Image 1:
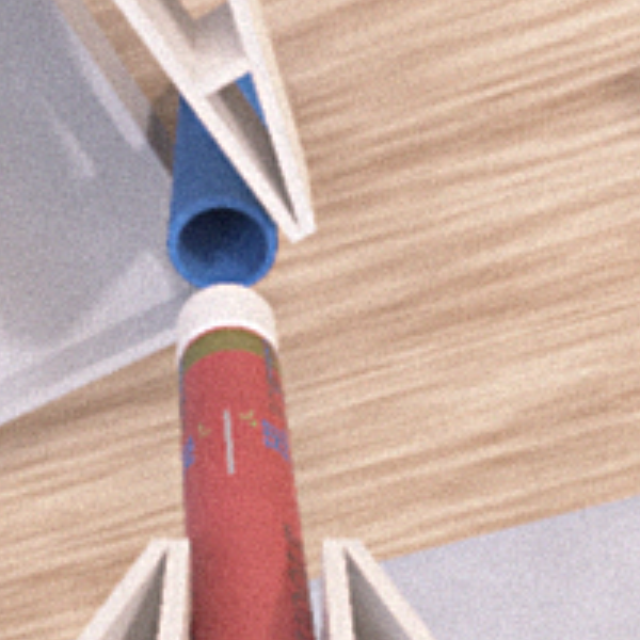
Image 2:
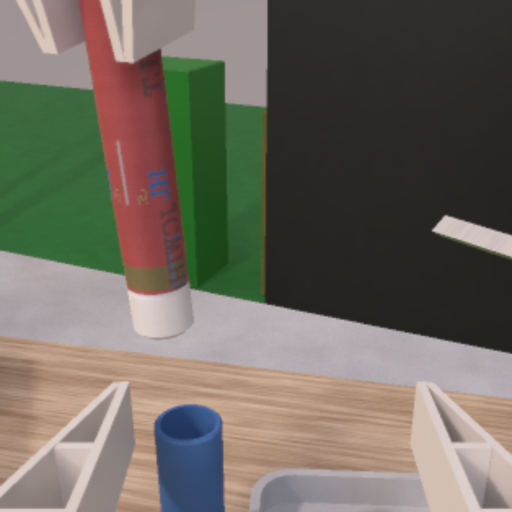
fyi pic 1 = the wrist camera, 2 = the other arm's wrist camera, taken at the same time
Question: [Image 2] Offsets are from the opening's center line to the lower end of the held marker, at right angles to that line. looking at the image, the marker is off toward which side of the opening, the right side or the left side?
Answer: the left side

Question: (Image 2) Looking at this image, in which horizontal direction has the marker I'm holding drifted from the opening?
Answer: To the left.

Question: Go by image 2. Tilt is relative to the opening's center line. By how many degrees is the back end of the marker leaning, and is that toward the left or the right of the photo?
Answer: 4°, toward the left.

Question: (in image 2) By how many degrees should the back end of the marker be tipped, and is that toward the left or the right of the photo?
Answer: 4°, toward the right.

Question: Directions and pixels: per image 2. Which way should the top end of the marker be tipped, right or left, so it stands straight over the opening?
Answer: It should be tipped right.

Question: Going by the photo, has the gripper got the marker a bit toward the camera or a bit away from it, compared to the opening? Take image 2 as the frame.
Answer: A bit toward the camera, 2.8 mm.
